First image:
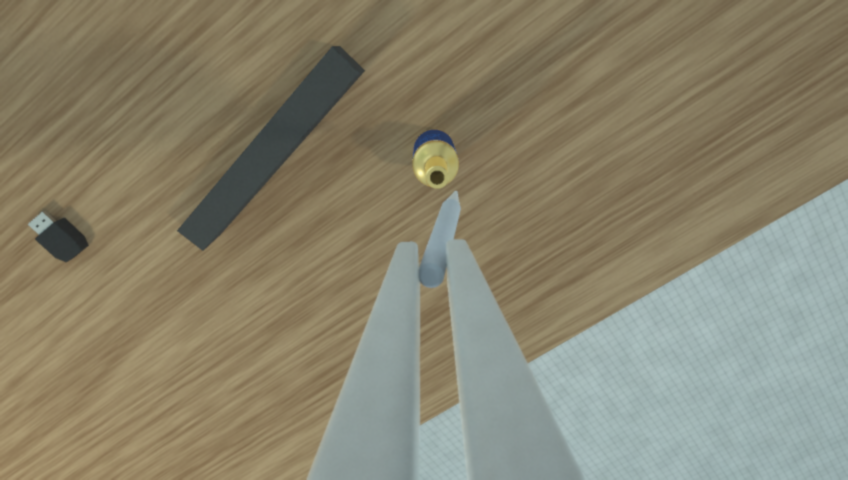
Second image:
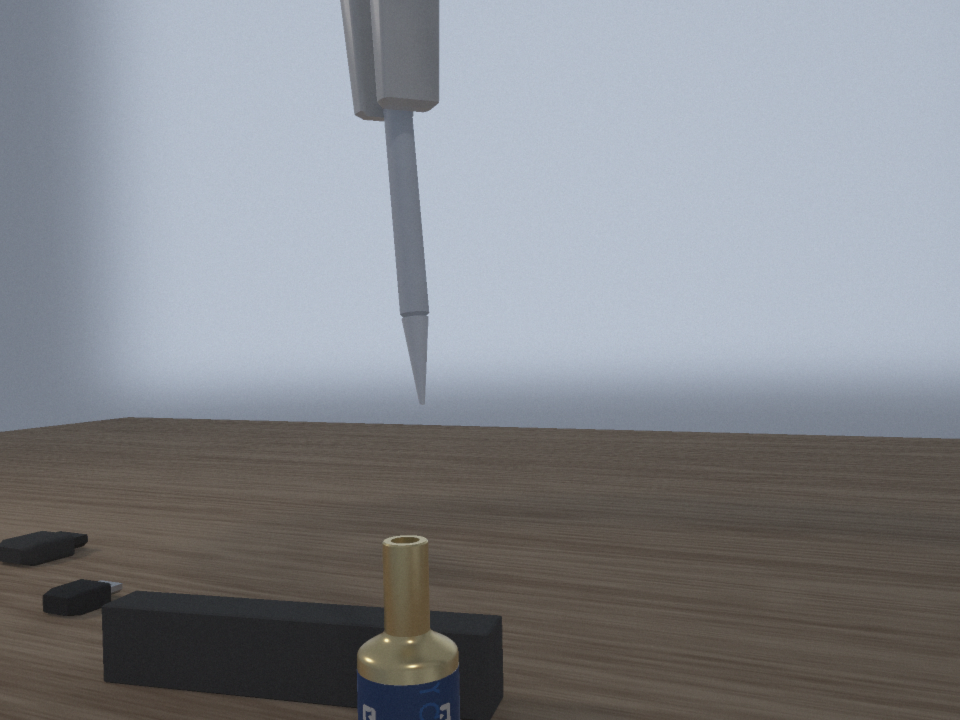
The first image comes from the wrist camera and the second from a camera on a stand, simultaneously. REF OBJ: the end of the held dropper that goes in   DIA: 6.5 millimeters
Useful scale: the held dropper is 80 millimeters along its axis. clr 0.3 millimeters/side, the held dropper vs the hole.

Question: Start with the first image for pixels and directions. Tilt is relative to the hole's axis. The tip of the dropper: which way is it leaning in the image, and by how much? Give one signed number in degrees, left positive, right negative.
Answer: -8.4°
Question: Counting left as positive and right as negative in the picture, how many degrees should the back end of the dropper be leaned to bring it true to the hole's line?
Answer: -8.4°
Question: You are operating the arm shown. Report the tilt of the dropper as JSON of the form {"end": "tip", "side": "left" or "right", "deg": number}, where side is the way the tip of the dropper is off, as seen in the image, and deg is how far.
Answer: {"end": "tip", "side": "right", "deg": 8.4}
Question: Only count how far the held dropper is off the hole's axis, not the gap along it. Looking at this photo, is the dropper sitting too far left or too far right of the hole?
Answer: It's sitting too far right.
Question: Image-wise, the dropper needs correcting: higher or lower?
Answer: Lower
